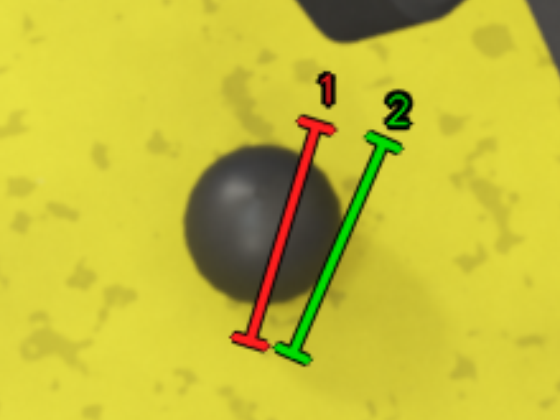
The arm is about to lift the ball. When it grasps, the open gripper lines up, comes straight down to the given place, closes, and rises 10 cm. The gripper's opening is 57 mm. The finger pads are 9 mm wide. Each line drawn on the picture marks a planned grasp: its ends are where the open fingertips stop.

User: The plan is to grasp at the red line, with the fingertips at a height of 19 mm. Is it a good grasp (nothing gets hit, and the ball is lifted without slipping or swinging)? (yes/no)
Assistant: yes
